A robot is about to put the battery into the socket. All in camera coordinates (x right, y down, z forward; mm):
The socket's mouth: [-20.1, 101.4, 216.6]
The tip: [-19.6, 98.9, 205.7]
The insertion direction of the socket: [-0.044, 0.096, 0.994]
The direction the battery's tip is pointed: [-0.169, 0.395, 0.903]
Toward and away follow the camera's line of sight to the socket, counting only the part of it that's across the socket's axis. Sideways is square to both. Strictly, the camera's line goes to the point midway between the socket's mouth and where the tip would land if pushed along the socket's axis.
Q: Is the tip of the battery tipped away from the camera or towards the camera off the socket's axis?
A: away
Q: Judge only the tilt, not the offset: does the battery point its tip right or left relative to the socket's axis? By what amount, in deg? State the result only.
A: left, 5°
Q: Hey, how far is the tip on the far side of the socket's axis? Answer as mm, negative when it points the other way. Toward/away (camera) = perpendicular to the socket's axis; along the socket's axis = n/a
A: -1.4
